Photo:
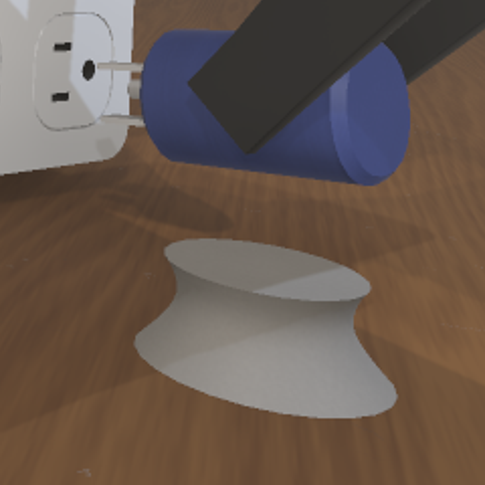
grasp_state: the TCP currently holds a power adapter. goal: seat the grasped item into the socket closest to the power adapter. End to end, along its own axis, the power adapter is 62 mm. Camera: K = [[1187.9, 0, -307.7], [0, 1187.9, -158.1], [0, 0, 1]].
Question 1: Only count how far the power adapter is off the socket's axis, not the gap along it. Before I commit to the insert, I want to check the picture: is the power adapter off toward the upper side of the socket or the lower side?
It's off toward the lower side in the picture.
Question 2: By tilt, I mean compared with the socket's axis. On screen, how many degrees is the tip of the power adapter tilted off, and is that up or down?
6°, down
